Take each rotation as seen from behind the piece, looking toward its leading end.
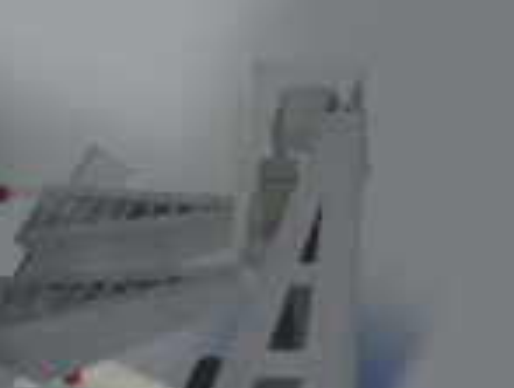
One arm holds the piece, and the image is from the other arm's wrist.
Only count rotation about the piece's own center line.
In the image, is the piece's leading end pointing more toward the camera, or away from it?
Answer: toward
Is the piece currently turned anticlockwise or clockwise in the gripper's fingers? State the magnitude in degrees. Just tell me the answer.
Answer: clockwise, 27°
